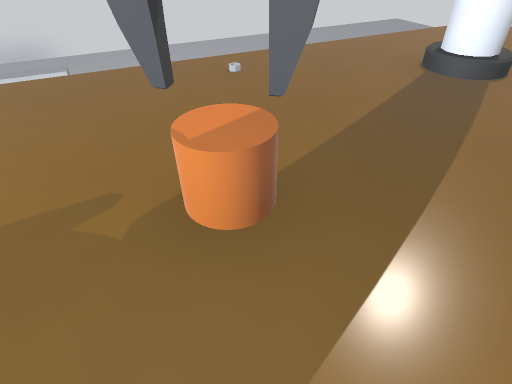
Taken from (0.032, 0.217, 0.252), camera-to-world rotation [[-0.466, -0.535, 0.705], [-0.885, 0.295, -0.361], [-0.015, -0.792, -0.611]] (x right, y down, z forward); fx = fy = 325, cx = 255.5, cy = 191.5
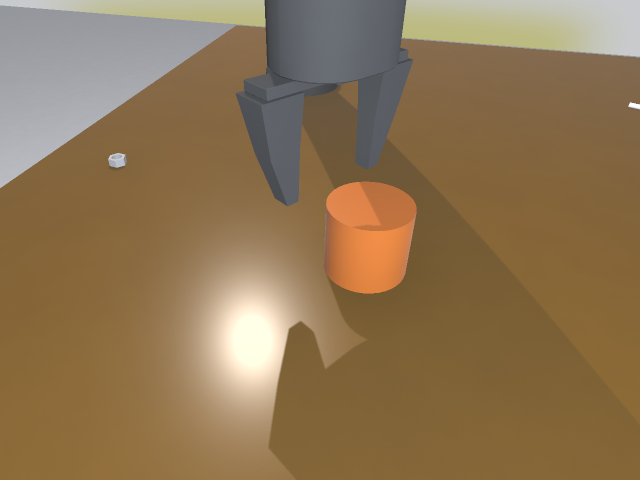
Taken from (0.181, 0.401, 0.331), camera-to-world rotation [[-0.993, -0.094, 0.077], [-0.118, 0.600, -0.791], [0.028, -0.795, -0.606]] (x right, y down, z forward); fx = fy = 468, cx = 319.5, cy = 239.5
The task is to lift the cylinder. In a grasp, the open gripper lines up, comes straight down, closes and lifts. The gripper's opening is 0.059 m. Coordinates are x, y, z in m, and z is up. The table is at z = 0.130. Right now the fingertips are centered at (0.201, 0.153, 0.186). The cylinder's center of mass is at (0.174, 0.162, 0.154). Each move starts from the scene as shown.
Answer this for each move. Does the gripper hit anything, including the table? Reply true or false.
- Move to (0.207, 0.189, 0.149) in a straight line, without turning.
true
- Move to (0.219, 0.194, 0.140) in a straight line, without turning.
true
